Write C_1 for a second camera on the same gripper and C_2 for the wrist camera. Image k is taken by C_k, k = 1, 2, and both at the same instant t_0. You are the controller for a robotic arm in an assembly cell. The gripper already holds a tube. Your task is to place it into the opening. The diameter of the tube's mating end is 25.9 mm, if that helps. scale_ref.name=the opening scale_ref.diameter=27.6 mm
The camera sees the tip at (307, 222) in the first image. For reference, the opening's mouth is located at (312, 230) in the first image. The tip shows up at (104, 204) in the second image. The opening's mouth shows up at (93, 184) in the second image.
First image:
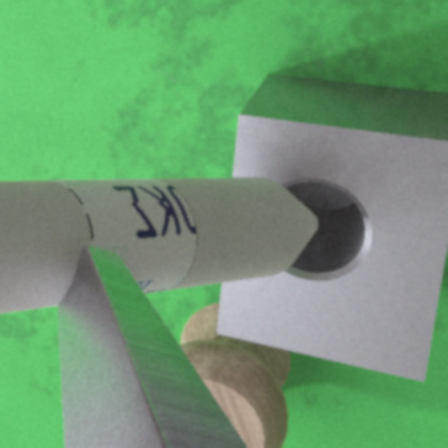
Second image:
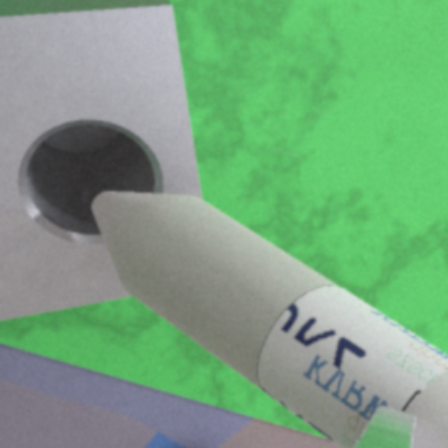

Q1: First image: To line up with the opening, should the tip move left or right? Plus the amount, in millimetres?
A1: 1.8 mm right

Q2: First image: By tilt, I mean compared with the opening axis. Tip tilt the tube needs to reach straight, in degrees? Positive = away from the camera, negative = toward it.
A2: -8°

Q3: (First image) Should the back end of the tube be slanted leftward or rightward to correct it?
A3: It should be slanted rightward.

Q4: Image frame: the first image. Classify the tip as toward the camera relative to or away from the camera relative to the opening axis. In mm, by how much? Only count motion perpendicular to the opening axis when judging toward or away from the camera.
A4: 3.3 mm toward

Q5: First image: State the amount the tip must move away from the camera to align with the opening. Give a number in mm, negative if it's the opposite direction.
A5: 3.3
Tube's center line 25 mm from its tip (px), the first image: (255, 226)
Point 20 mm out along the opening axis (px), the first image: (306, 255)
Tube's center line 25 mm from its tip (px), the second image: (174, 252)
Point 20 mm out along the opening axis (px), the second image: (101, 218)
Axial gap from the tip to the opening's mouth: 4.5 mm
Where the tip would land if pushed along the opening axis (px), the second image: (102, 196)
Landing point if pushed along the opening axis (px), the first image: (308, 217)

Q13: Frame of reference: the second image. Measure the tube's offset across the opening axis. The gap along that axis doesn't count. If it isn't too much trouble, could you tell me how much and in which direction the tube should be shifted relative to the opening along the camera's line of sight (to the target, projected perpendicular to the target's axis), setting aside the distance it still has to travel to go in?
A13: 3.5 mm toward the camera
